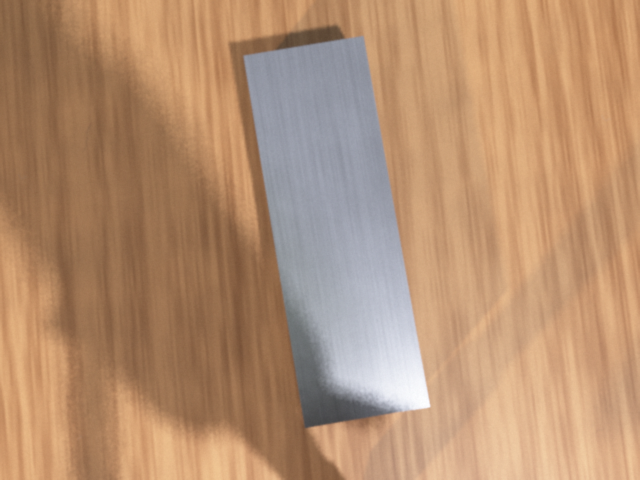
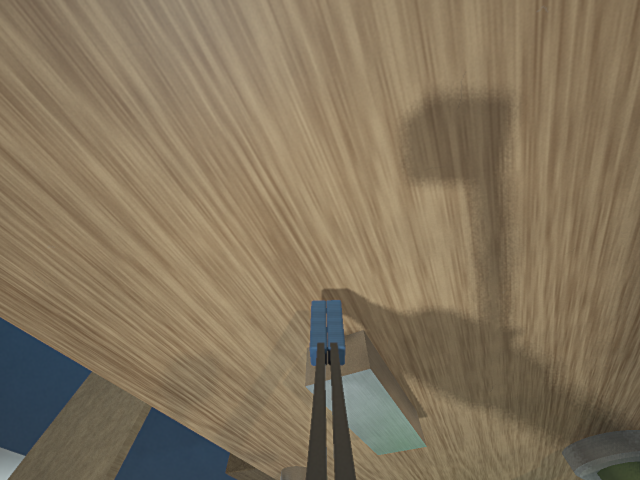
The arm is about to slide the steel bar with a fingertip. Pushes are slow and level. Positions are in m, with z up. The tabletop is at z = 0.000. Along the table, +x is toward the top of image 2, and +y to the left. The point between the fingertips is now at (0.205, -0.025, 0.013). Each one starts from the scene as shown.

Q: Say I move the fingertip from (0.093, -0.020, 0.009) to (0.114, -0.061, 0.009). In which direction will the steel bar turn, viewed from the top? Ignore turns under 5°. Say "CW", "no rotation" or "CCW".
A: CW

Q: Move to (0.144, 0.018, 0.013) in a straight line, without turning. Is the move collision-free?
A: Yes

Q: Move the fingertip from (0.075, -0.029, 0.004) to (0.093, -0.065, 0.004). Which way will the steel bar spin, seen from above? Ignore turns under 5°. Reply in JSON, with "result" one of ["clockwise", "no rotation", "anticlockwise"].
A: {"result": "anticlockwise"}

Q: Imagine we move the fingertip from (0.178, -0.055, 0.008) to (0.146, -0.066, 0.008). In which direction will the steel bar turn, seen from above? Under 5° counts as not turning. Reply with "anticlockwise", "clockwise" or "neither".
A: neither

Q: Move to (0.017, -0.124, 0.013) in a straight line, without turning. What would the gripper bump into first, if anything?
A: The steel bar

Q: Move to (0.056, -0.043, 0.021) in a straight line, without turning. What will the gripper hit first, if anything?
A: The steel bar
